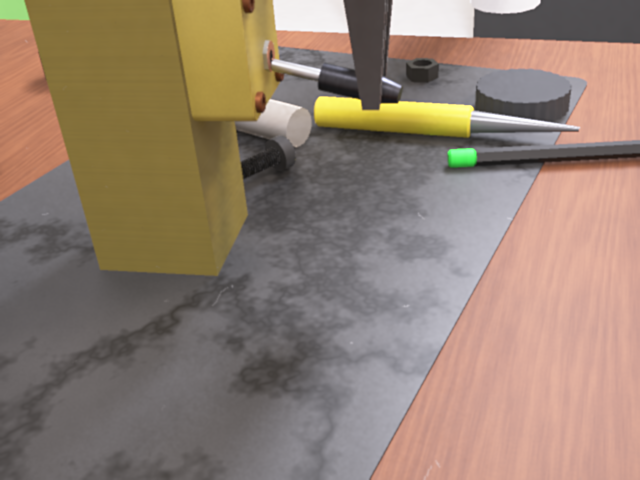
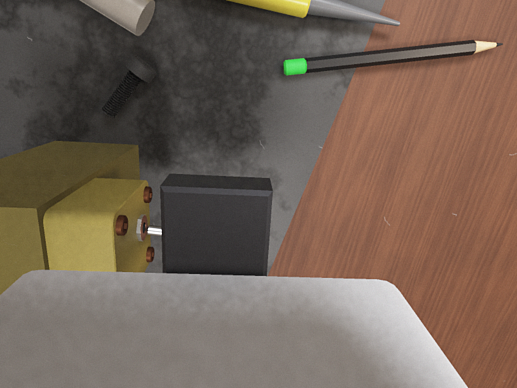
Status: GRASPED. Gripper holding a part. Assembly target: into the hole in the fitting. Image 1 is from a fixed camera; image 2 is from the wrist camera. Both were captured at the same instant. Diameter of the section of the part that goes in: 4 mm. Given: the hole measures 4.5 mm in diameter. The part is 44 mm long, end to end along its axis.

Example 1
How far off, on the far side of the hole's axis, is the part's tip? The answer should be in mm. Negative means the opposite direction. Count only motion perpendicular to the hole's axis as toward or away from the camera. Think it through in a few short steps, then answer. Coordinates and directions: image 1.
Image 1: tip at (271,64), hole at (271,56)
Image 2: tip at (146,229), hole at (144,227)
Let g be the gap along the axis, d the offset away from image 1's camera, and s the offset downward in image 1
s ≈ 2.7 mm
In image 1 it looks 0.2 mm out along the axis: 0.97 g + 0.25 d = 0.2
In image 2 it looks 0.7 mm across the axis (down is positive): -1.0 d - 0.08 s = 0.7
Solving: g = 0.4 mm, d = -0.9 mm
Answer: -0.9

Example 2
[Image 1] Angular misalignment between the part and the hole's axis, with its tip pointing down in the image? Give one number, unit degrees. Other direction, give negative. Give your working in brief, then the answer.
Tip at (271,64)
30 mm back along its center line: (357,84)
If it were straight, that would be at (361,64)
The difference has a component of 20.1 px down in the image
At about 3.15 px/mm, that's 20.1 / 3.15 = 6.4 mm
Its tail end leans asin(6.4 / 30) = 12° that way, so its tip points up in the image
Answer: -12

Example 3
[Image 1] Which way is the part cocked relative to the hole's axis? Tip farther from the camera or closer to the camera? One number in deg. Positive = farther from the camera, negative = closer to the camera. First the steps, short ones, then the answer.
If it were straight, the part would be seen about 75° from end-on
It's seen about 70° from end-on
Its tail end leans 75 - 70 = 5° closer to the camera, so its tip points farther from the camera
Answer: 5

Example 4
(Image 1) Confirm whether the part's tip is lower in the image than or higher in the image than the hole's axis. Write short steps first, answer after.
Tip at (271,64), hole at (271,56)
Gap along the axis ≈ 0.5 mm
Pushed straight in, it lands at (270,64)
Its miss has a component of 8.4 px down in the image
Scale that way ≈ 3.09 px/mm
Offset = 8.4 / 3.09 = 2.7 mm
Answer: Lower
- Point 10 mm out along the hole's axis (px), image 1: (300,56)
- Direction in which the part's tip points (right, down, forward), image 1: [-0.94, -0.27, 0.23]
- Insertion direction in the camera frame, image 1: [-0.98, -0.04, 0.19]
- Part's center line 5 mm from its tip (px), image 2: (159,231)
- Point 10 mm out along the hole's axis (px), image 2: (169,228)
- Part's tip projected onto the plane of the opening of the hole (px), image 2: (145,229)
